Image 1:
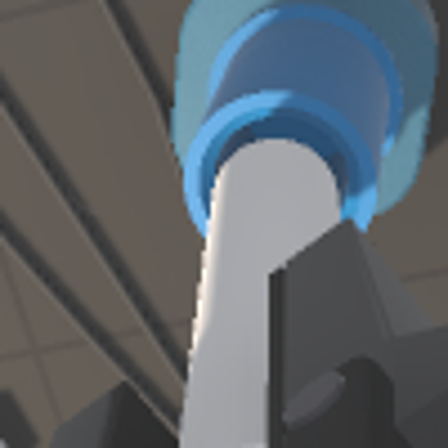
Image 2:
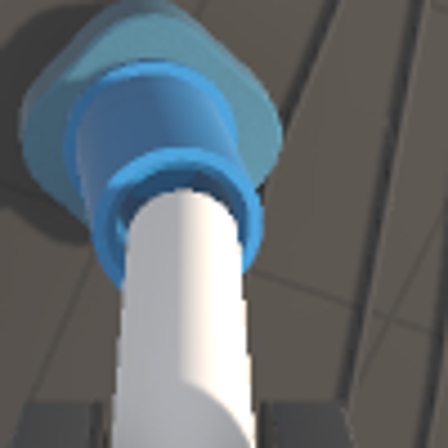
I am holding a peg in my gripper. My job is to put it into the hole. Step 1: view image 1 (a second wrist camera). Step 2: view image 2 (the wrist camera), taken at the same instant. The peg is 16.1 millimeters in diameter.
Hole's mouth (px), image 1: [279, 185]
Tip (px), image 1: [275, 200]
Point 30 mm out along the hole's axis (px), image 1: [253, 275]
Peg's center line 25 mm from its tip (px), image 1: [274, 261]
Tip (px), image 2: [182, 242]
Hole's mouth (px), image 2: [178, 228]
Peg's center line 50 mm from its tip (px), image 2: [182, 408]
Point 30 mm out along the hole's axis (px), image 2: [206, 314]
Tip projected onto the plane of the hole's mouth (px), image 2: [178, 228]
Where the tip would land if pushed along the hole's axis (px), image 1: [279, 185]
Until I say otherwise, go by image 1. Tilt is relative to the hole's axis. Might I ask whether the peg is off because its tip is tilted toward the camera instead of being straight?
No
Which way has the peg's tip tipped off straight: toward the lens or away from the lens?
Away from the lens, by 6°.
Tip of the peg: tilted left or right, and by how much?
Left by 4°
